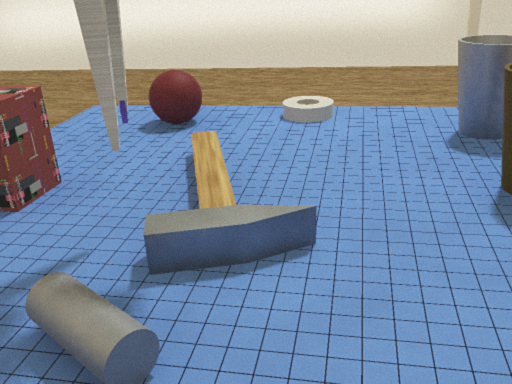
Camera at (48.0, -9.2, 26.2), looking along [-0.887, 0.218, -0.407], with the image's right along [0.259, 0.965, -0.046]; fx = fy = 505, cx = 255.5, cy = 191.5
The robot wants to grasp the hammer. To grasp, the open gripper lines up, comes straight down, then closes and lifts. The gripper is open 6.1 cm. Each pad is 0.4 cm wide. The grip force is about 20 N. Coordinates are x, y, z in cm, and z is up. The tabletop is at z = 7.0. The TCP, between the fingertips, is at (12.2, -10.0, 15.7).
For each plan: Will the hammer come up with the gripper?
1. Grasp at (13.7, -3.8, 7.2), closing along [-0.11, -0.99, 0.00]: Yes
